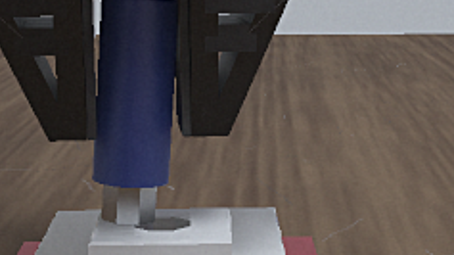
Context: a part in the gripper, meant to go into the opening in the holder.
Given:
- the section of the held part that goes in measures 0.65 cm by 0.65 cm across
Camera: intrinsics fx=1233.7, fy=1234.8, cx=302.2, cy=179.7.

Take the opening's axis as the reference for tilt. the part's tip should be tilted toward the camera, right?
no
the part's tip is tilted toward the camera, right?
yes
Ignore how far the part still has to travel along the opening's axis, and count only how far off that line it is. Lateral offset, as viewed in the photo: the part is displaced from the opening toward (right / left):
Left
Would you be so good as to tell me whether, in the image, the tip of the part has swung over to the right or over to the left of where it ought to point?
It has swung 5° over to the left.
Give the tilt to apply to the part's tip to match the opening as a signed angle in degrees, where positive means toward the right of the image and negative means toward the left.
+5°
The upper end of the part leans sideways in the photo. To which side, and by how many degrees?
Right, 5°
